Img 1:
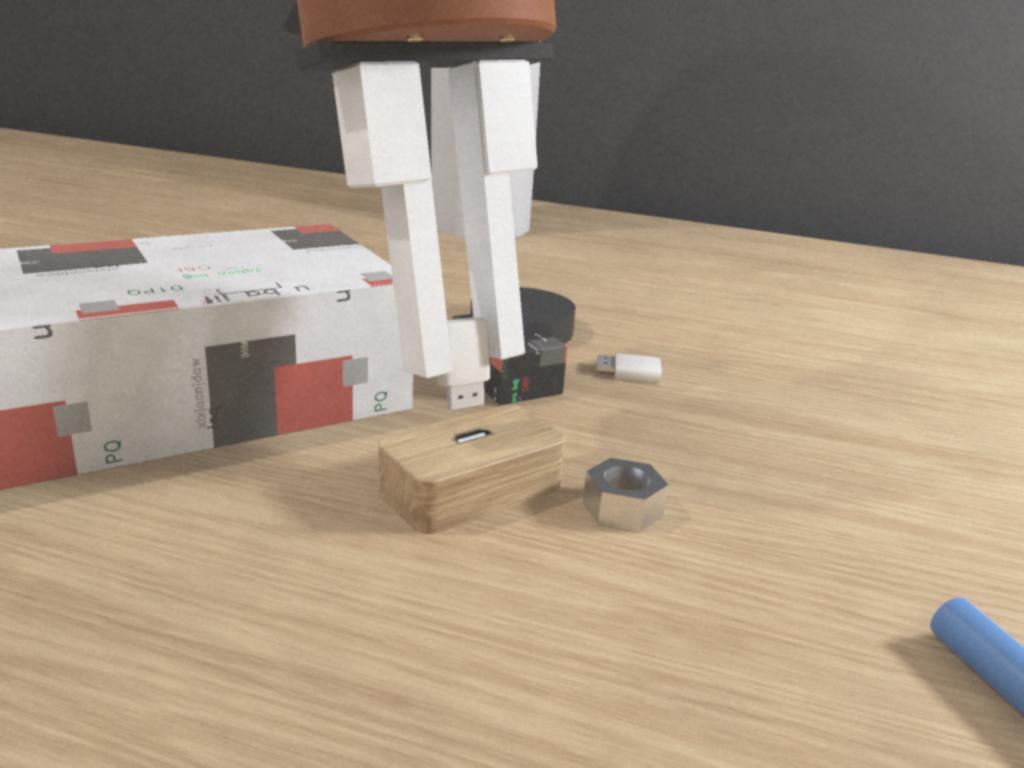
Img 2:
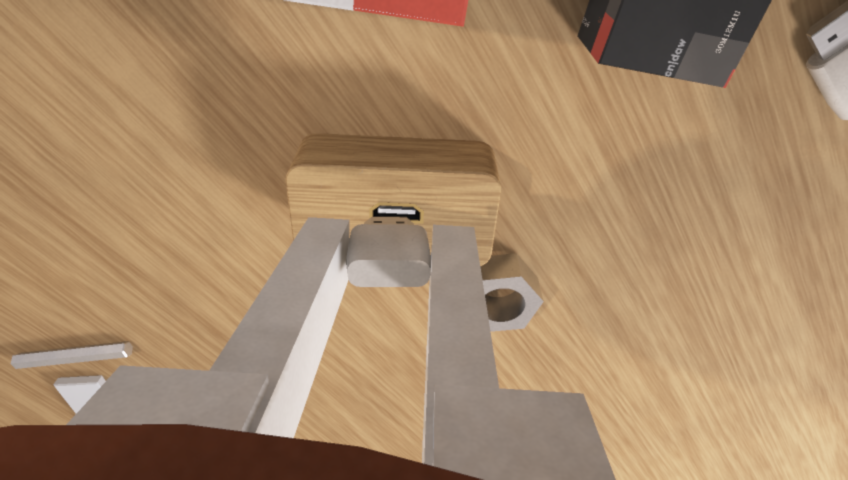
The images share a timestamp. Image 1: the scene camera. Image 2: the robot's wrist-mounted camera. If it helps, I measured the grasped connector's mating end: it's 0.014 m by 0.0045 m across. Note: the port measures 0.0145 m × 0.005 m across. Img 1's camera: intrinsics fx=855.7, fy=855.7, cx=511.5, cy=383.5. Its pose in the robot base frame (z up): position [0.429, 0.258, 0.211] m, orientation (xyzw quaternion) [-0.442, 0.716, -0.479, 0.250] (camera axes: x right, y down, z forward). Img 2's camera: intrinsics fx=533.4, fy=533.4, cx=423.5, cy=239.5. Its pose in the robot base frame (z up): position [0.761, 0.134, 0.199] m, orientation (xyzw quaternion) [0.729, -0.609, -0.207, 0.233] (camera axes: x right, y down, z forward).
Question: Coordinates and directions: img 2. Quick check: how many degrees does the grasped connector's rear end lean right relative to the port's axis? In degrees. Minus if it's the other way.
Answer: 3
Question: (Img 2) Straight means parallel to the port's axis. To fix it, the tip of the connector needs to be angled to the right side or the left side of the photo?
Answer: It needs to be angled to the right side.
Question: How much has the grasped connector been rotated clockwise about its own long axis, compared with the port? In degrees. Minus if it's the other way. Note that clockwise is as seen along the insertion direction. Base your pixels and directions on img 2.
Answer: 0
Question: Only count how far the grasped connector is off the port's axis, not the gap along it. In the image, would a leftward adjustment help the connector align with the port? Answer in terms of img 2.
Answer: No
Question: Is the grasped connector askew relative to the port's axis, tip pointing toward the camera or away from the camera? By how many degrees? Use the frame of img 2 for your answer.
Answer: Away, 14 degrees
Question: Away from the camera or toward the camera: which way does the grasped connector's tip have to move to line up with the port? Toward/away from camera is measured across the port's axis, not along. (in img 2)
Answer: Away
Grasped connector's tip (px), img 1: [464, 406]
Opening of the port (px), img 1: [471, 435]
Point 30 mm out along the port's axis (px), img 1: [475, 359]
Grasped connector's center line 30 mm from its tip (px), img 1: [462, 323]
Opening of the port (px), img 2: [396, 212]
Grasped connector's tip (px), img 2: [388, 224]
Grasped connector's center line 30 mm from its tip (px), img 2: [389, 271]
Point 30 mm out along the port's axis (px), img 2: [389, 277]
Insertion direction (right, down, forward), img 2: [0.02, -0.59, 0.81]
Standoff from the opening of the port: 10.7 mm
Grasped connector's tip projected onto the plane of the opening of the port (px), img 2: [391, 203]
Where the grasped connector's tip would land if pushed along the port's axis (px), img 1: [463, 432]
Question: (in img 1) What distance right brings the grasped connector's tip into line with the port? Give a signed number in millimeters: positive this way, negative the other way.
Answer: 3.1
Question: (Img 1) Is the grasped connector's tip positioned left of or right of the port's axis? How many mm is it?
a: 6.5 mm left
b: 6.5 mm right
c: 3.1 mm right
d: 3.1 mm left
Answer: d
